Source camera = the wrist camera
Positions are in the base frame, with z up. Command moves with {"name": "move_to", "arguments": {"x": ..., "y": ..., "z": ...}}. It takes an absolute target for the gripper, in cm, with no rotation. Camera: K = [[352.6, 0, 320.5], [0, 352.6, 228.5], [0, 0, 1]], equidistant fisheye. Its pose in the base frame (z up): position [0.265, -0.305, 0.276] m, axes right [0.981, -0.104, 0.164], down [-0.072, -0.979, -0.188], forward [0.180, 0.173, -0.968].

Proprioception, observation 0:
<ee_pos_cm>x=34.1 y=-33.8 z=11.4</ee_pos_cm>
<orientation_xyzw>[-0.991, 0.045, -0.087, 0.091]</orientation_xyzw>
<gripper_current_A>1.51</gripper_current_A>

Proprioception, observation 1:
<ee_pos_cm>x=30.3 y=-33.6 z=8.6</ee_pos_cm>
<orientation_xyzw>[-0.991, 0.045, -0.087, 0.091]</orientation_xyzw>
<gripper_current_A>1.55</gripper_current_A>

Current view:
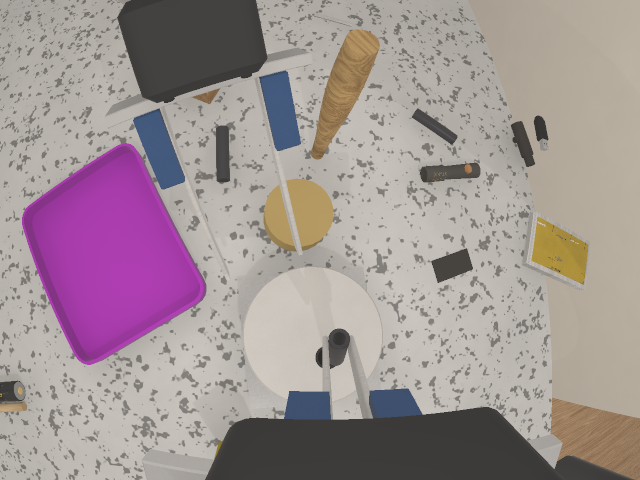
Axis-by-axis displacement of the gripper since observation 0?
x=-3.8 y=0.2 z=-2.8

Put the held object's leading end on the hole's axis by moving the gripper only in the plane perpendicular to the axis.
{"name": "move_to", "arguments": {"x": 30.0, "y": -33.6, "z": 8.6}}

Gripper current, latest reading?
1.55 A
